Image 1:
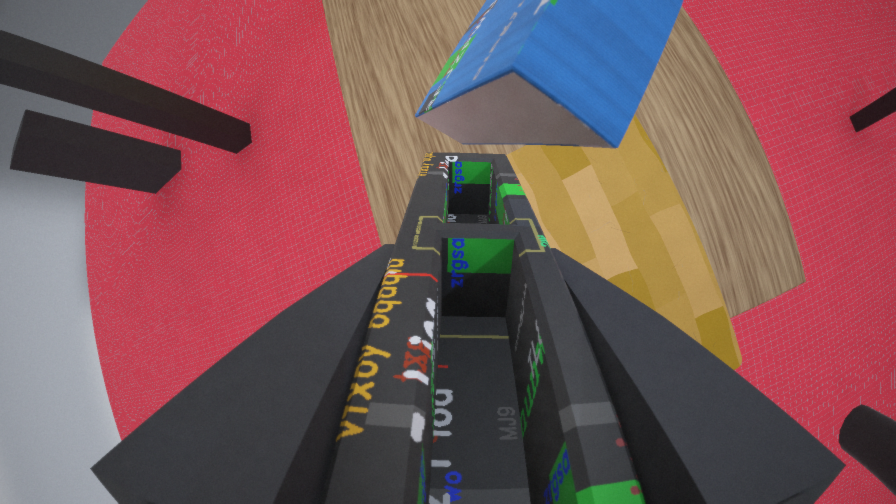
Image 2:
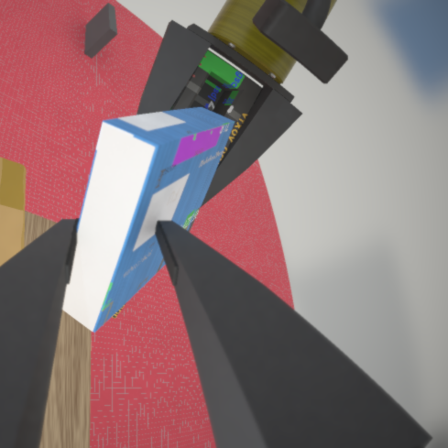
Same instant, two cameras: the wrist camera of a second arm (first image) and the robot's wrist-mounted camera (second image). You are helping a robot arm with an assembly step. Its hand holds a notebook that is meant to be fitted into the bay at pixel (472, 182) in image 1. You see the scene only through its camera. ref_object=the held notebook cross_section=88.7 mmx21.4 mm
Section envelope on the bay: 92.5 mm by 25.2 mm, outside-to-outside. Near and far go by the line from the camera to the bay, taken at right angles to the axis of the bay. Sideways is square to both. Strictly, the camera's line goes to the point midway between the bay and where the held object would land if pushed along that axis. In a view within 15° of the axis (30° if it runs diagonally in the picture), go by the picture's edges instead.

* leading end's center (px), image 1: [476, 123]
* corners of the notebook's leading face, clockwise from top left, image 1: [414, 116], [510, 66], [617, 149], [463, 145]
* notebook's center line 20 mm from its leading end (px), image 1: [512, 61]
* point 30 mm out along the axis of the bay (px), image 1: [474, 120]
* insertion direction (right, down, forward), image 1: [-0.01, 0.88, 0.48]
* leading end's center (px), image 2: [193, 180]
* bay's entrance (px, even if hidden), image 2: [124, 249]
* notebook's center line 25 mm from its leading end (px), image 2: [177, 191]
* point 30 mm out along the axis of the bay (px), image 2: [126, 267]
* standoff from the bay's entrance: 40 mm
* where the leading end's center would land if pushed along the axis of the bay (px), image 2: [179, 168]
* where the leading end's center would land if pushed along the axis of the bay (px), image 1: [470, 261]

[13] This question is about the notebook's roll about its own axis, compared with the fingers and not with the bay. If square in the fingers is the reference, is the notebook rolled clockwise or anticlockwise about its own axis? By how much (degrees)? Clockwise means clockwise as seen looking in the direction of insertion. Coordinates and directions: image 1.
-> 15° clockwise

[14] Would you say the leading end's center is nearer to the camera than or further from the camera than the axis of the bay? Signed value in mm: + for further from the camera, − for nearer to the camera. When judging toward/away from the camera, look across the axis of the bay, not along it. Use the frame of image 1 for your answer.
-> -75

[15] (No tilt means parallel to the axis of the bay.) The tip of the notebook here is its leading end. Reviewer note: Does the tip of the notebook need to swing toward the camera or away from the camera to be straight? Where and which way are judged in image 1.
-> The tip needs to swing 22° away from the camera.

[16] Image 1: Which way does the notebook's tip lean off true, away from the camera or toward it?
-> Toward

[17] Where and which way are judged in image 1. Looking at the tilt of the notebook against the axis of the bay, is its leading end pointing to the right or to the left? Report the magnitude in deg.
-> 27° left

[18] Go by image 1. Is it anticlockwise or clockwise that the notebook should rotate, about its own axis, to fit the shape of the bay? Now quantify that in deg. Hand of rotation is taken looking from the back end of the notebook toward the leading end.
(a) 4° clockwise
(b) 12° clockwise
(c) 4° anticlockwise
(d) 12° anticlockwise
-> b

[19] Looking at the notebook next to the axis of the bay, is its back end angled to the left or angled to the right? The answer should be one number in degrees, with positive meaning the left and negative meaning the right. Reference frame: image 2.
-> 32

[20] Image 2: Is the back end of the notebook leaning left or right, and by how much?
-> Left, 32°
